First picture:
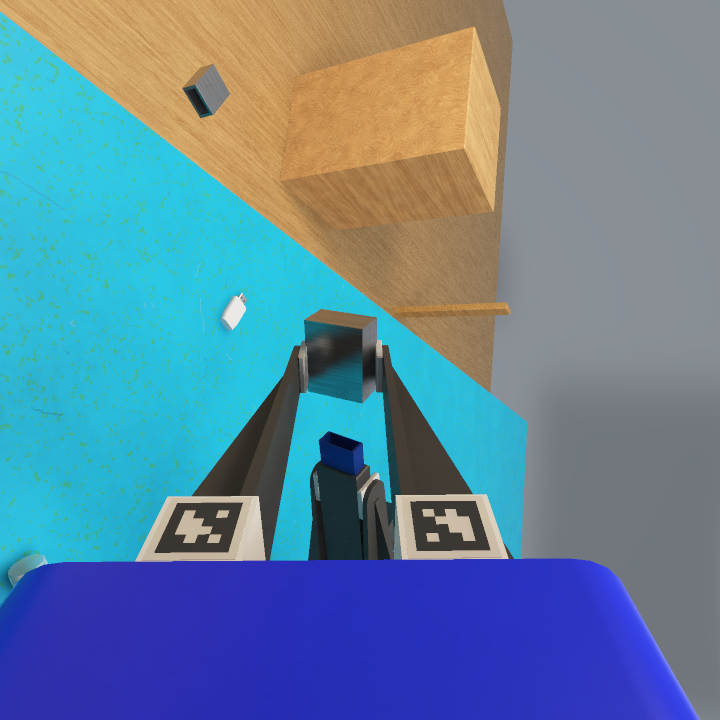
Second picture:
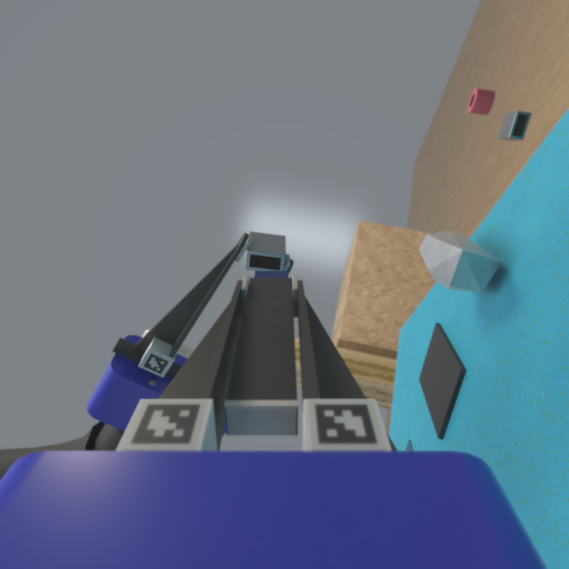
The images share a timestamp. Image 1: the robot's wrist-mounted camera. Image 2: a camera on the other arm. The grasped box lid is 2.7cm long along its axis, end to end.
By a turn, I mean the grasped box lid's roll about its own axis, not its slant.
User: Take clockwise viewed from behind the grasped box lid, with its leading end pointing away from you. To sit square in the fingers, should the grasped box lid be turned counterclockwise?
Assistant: Yes
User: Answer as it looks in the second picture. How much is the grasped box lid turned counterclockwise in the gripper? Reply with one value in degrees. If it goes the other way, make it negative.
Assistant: 25
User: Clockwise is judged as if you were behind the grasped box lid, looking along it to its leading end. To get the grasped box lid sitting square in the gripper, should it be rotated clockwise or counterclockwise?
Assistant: Counterclockwise
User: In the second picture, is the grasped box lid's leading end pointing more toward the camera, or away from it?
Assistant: Toward
